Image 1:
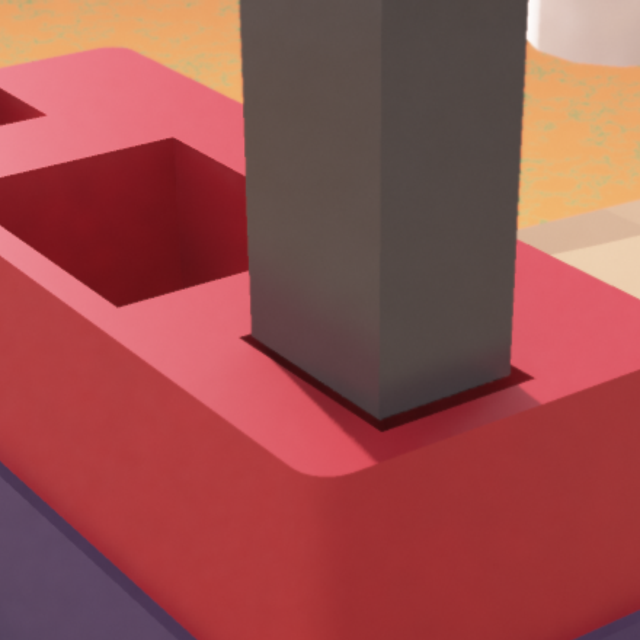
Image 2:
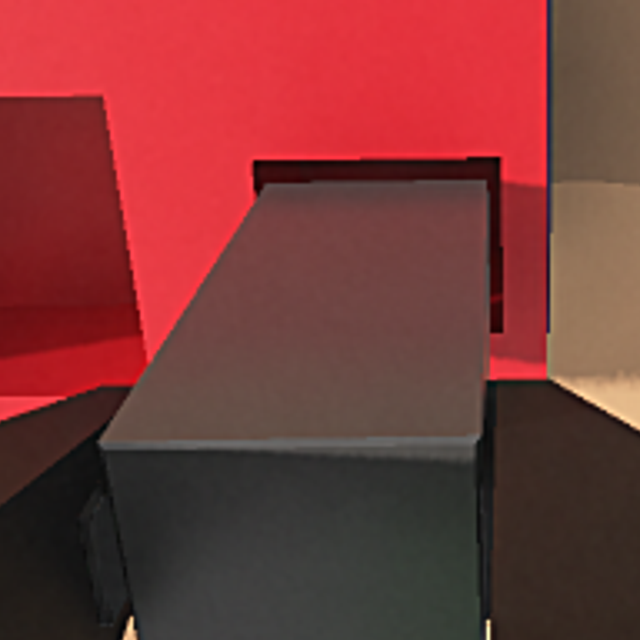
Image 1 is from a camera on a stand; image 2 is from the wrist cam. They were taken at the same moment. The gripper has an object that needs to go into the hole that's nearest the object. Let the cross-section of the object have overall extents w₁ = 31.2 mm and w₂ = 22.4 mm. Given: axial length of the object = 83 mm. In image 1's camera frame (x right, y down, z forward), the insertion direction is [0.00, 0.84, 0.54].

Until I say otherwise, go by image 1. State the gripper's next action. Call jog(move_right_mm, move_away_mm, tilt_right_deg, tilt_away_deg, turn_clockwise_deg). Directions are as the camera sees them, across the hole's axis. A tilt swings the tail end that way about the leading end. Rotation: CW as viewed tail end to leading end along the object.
jog(0.8, 0.6, 0, 0, 0)
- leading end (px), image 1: (377, 358)
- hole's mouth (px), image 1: (383, 357)
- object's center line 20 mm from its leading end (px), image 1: (378, 224)
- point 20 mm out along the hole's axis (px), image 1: (384, 224)
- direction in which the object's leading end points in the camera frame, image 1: [0.00, 0.84, 0.54]
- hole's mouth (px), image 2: (381, 249)
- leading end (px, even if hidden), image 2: (382, 256)
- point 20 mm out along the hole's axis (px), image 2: (368, 296)
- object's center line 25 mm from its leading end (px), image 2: (366, 317)
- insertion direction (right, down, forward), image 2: [-0.01, -0.47, 0.88]
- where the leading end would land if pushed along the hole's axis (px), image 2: (382, 256)
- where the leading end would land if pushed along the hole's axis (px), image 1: (377, 359)

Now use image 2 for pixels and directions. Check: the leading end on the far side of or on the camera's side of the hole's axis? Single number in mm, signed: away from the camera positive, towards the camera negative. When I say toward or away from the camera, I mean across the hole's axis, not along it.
0.9

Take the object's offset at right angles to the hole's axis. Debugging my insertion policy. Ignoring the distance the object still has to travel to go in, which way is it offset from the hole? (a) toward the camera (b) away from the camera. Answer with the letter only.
b
